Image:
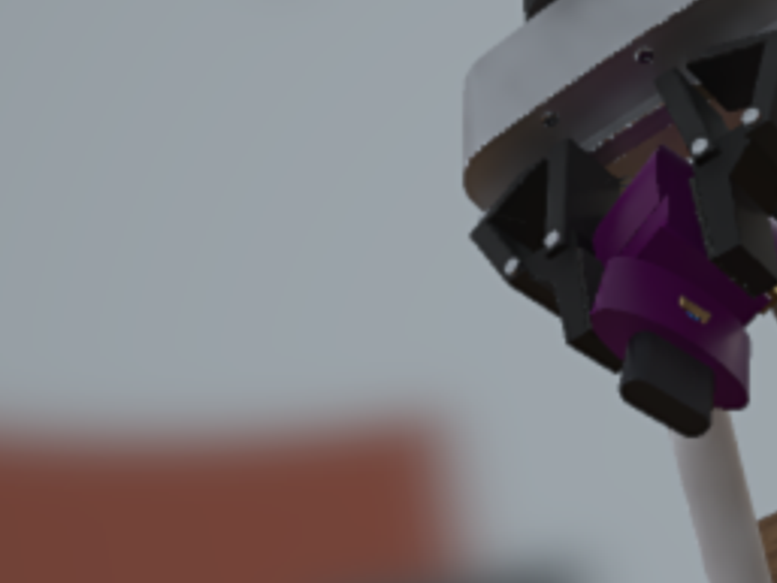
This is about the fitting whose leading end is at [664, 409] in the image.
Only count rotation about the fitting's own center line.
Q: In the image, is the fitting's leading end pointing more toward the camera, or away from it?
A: Toward

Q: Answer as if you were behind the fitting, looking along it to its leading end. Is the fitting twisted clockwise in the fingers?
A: Yes

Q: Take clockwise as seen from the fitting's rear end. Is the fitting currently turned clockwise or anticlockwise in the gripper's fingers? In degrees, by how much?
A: 19.6 deg clockwise

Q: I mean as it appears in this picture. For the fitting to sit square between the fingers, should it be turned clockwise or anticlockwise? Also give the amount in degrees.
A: 19.6 deg clockwise

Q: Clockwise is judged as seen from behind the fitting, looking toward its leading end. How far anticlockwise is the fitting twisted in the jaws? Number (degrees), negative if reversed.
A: -19.6
